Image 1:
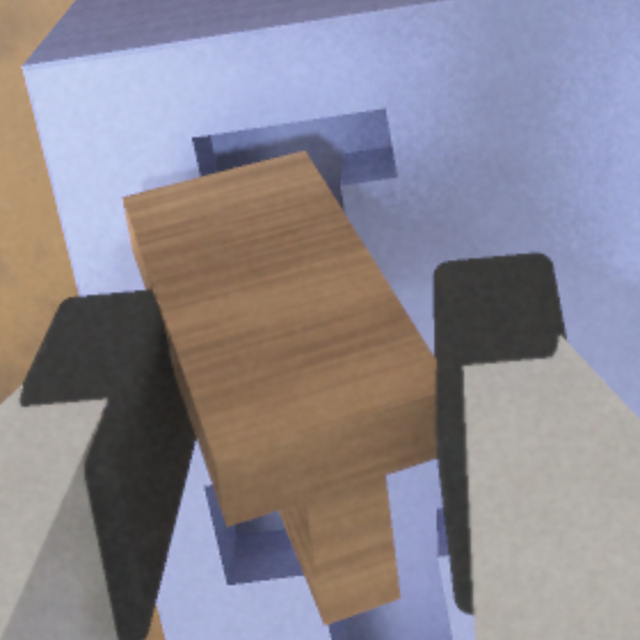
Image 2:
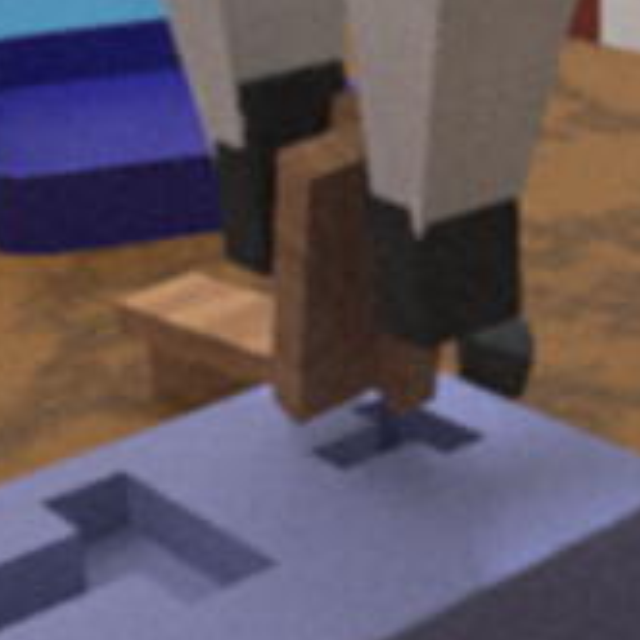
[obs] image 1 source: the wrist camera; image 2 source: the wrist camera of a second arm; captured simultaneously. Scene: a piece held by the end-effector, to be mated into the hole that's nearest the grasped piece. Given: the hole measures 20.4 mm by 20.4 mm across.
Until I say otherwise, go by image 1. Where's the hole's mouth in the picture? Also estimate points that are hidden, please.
(306, 212)
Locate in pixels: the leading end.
(227, 252)
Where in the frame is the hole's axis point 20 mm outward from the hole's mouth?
(289, 305)
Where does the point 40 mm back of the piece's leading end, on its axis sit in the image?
(346, 512)
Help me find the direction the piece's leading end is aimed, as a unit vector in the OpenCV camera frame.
[-0.34, -0.34, 0.88]
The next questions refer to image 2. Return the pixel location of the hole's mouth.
(382, 437)
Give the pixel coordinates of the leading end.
(340, 385)
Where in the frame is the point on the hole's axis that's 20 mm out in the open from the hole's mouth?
(376, 298)
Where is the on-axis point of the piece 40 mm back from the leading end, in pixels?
(356, 147)
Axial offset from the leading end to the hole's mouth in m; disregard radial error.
0.005 m
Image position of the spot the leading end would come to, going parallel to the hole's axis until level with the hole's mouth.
(342, 421)
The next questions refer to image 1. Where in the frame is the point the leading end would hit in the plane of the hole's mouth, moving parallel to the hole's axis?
(234, 229)
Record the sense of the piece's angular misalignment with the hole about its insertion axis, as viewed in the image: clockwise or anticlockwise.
clockwise
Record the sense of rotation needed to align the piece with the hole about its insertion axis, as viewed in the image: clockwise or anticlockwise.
anticlockwise
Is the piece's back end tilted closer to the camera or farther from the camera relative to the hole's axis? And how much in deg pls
0°
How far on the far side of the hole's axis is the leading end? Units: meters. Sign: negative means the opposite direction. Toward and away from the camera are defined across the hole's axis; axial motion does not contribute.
0.004
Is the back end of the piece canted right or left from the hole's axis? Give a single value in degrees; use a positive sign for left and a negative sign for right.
-21
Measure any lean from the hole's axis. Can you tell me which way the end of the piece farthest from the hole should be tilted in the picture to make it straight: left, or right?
Left
